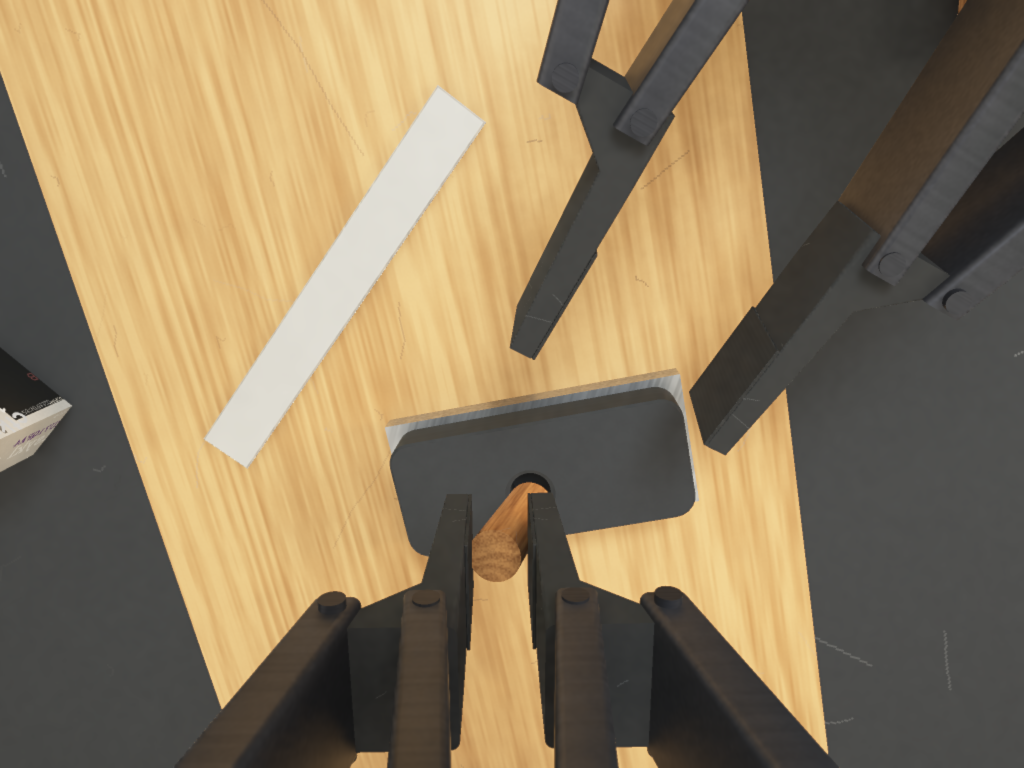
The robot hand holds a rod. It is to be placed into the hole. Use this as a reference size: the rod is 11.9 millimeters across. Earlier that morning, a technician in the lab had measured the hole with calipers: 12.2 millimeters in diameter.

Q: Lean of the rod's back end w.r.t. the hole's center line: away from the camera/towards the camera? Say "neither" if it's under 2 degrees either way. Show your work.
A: Tip at (530, 503)
30 mm back along its center line: (504, 540)
If it were straight, that would be at (526, 557)
The difference has a component of 13.2 px towards the camera
At about 3.92 px/mm, that's 13.2 / 3.92 = 3.4 mm
Its back end leans asin(3.4 / 30) = 7° that way, so its tip points away from the camera
Answer: towards
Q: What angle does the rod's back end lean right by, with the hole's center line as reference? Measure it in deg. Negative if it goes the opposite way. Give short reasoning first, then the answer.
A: Tip at (530, 503)
30 mm back along its center line: (504, 540)
If it were straight, that would be at (526, 557)
The difference has a component of 22.8 px left
At about 4.31 px/mm, that's 22.8 / 4.31 = 5.3 mm
Its back end leans asin(5.3 / 30) = 10° that way, so its tip points right
Answer: -10
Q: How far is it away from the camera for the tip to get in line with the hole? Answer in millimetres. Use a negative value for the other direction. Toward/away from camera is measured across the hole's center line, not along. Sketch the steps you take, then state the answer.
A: Tip at (530, 503), hole at (530, 493)
Gap along the axis ≈ 19.1 mm
Pushed straight in, it lands at (531, 477)
Its miss has a component of 16.8 px towards the camera
Scale that way ≈ 3.15 px/mm
Offset = 16.8 / 3.15 = 5.3 mm
Answer: 5.3
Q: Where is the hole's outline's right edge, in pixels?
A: (550, 495)
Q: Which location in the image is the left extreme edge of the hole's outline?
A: (509, 492)
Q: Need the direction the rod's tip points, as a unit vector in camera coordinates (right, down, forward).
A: [0.22, -0.13, 0.97]
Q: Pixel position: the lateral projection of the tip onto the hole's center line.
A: (528, 521)
